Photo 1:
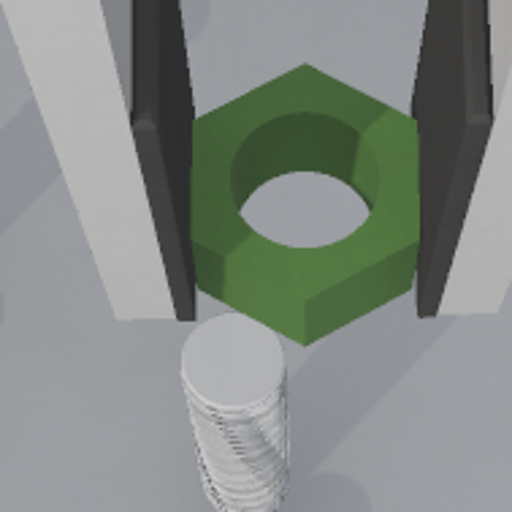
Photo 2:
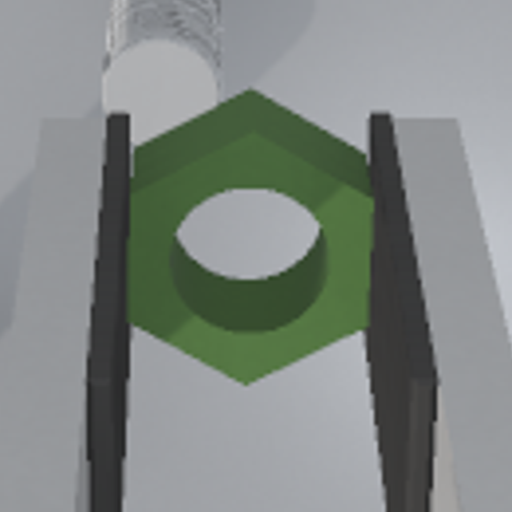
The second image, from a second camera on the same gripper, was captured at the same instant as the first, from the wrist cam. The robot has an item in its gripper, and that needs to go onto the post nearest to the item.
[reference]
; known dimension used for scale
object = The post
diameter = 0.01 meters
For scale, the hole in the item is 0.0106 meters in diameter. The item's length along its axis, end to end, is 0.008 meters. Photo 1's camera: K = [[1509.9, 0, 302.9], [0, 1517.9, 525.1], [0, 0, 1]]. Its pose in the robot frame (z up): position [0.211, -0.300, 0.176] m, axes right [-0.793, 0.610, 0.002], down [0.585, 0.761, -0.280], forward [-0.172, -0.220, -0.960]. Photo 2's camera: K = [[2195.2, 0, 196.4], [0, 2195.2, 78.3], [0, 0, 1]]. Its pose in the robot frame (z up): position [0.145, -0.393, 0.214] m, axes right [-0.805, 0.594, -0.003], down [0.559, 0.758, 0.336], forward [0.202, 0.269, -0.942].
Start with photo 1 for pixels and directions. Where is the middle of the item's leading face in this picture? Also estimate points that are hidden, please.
(304, 234)

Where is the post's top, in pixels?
(233, 359)

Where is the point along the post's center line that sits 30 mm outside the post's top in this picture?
(215, 197)

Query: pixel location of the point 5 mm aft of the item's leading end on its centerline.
(305, 202)

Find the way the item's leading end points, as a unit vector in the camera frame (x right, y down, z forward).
[0.00, 0.27, 0.96]

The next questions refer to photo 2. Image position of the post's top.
(161, 95)

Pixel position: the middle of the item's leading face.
(247, 210)

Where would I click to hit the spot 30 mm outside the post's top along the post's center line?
(153, 248)

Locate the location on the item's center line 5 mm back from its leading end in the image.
(248, 240)

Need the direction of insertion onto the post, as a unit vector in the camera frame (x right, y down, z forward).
[0.00, -0.34, 0.94]

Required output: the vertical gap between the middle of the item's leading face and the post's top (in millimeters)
23.8

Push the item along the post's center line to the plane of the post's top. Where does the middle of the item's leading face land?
(241, 93)

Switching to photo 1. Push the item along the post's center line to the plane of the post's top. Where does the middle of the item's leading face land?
(304, 356)
